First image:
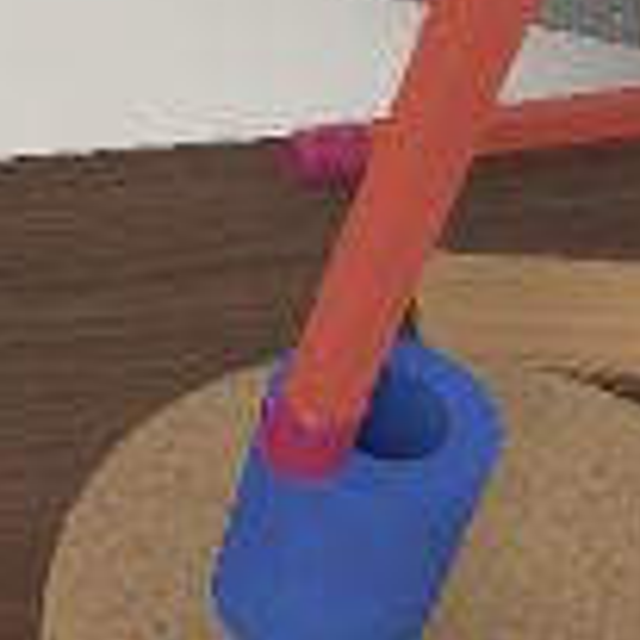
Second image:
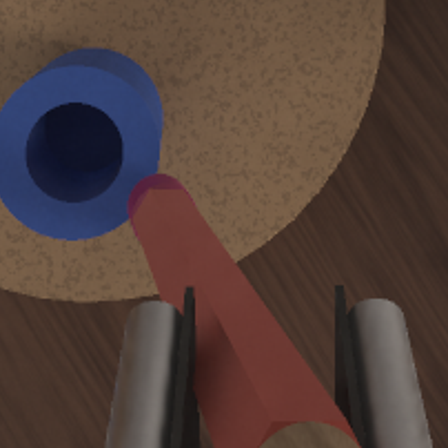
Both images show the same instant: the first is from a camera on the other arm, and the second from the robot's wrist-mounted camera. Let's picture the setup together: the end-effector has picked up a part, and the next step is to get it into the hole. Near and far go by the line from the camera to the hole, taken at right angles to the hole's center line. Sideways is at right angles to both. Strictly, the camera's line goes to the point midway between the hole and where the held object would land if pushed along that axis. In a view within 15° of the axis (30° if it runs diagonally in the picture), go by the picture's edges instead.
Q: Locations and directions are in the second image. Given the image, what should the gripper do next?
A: Swing the part's tail end 6° to the left and 3° toward the bottom of the picture, pivoting on its leading end. Shift the part 13 mm to the left and 8 mm toward the top of the picture. Then slide it straight in.
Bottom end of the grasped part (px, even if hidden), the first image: [300, 452]
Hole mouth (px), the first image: [384, 412]
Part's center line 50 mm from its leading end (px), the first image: [432, 130]
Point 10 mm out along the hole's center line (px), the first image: [406, 350]
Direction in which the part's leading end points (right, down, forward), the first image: [-0.07, 0.57, 0.82]
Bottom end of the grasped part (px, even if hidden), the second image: [158, 205]
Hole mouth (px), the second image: [74, 152]
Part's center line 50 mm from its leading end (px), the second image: [199, 285]
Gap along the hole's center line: 3 mm
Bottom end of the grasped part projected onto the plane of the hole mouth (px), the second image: [158, 200]
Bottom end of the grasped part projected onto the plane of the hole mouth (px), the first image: [294, 470]
